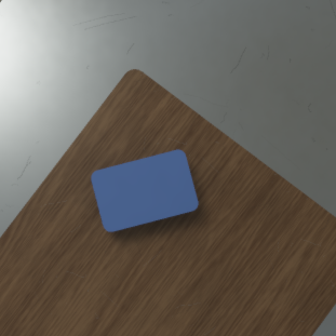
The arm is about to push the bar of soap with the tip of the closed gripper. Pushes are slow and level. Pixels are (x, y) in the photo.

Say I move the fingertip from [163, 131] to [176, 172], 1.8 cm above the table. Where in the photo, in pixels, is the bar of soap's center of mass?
[143, 190]

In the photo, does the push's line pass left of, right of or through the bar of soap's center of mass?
Right of it

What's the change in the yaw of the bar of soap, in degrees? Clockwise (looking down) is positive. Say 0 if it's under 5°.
23
